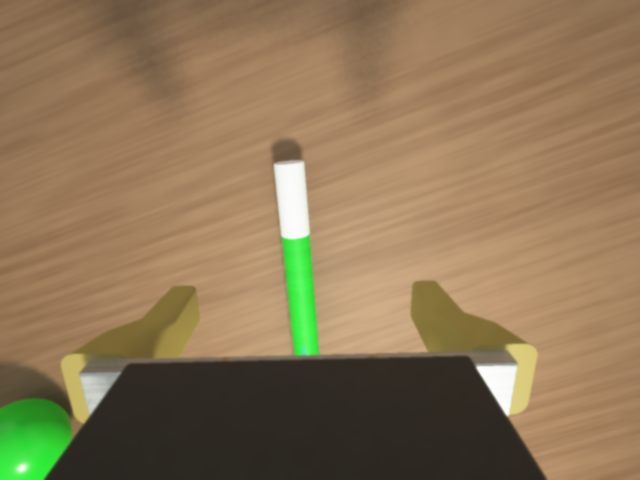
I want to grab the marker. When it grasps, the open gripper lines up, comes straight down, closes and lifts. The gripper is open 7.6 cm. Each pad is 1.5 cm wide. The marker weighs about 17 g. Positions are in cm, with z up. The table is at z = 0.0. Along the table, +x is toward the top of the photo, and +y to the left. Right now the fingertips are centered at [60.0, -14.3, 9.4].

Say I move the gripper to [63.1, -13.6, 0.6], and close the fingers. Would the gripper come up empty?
No

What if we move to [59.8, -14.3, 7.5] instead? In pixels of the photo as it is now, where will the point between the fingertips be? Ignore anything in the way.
[306, 283]

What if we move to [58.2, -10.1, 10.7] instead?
[181, 368]
